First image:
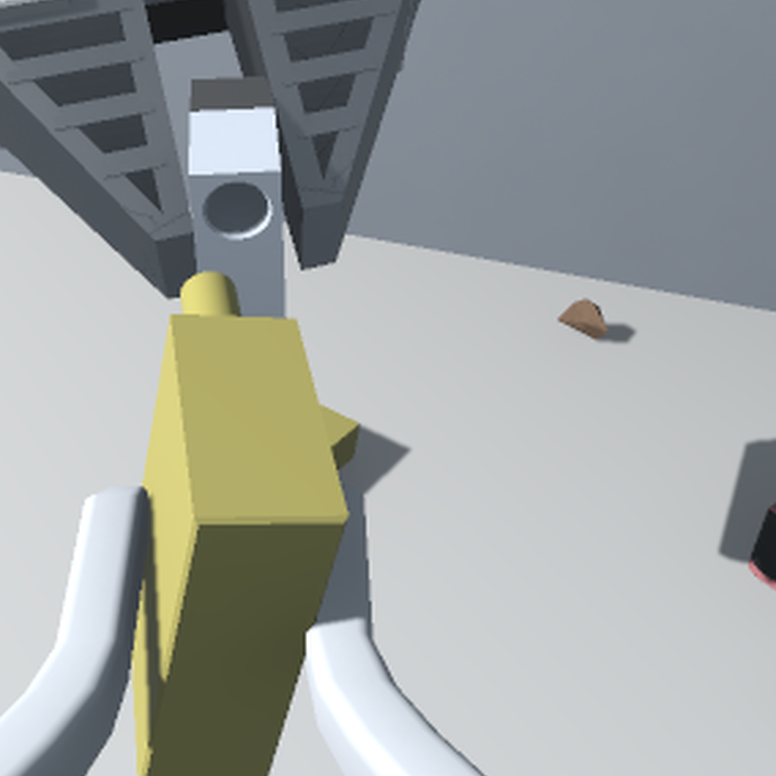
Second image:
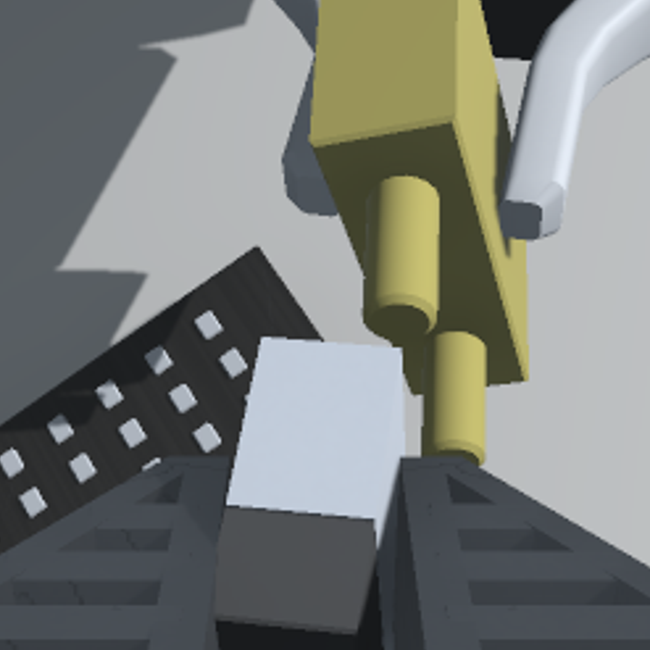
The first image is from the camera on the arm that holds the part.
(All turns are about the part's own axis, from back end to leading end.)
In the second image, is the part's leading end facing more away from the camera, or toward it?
toward

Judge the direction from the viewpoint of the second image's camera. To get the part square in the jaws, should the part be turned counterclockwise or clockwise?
clockwise

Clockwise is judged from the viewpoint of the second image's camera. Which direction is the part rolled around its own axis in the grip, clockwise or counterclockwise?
counterclockwise
